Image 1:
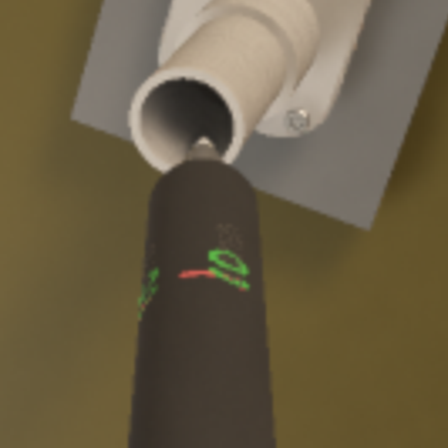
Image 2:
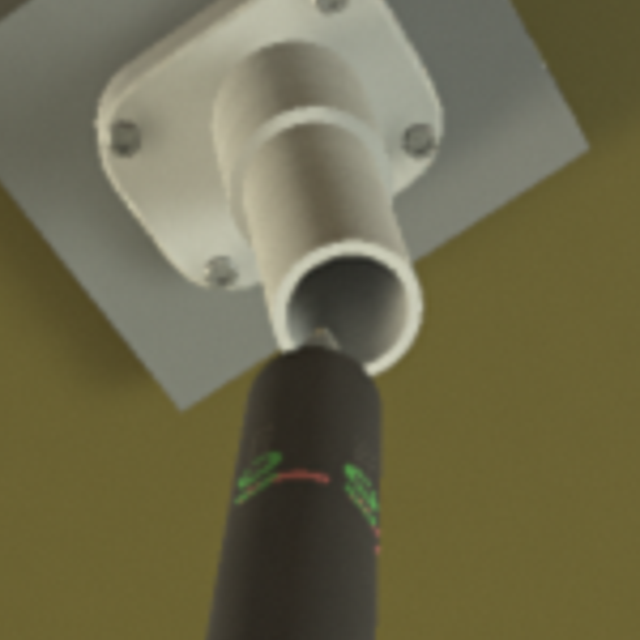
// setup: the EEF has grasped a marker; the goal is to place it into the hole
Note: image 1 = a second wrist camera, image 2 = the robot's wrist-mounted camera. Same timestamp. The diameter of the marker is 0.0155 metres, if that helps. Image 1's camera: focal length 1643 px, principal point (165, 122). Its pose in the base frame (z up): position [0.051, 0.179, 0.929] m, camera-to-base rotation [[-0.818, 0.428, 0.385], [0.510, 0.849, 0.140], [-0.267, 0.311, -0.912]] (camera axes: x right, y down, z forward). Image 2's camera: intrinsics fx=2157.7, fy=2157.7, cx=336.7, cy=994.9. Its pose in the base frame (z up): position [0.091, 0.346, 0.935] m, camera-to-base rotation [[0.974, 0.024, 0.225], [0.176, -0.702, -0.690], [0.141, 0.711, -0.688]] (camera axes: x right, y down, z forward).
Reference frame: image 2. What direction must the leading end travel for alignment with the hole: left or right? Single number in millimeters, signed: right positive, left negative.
3.8
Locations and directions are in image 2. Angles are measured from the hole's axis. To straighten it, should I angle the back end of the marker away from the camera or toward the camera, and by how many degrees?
Away from the camera, 13 degrees
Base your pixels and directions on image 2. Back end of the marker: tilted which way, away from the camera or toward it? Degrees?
Toward the camera, 13°
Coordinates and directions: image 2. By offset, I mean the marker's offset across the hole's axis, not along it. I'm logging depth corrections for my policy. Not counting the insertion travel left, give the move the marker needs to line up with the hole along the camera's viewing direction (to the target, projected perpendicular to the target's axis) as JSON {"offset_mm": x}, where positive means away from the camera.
{"offset_mm": 4.1}
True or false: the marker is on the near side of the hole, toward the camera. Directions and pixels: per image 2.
True
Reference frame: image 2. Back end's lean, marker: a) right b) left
b
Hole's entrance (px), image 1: (186, 124)
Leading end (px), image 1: (203, 142)
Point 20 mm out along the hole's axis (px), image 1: (152, 165)
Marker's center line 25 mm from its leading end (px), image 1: (203, 204)
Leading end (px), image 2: (322, 334)
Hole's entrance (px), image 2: (347, 313)
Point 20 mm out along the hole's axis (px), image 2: (371, 394)
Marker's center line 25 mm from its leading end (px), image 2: (314, 407)
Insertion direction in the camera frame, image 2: [-0.14, -0.71, 0.69]
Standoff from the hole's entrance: 10.3 mm
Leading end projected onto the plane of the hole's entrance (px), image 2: (310, 293)
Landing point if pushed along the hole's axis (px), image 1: (219, 122)
